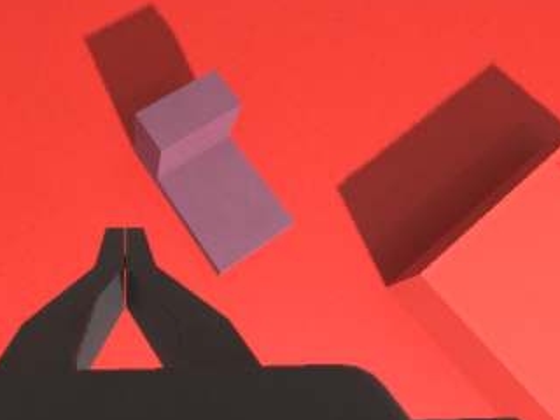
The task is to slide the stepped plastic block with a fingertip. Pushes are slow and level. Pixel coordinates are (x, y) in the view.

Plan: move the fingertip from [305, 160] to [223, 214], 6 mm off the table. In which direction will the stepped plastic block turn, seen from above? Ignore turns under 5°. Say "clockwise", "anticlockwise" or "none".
clockwise

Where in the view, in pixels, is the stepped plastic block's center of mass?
[197, 154]

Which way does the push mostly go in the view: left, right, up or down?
left
